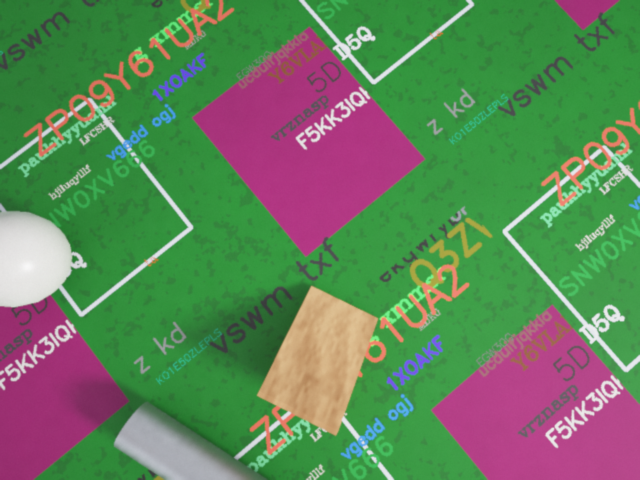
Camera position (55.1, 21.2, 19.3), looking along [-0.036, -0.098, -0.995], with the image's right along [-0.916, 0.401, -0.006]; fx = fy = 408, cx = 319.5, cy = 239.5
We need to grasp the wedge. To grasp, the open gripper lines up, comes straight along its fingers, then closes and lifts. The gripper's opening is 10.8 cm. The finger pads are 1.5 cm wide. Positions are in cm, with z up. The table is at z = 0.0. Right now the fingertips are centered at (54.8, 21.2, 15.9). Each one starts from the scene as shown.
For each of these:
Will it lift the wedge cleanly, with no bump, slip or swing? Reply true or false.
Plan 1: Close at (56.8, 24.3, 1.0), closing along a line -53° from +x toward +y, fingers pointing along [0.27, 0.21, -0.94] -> true
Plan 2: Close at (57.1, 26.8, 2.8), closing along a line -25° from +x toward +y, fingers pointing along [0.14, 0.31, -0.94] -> false
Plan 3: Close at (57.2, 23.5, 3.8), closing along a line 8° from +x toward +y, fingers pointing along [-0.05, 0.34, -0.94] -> false
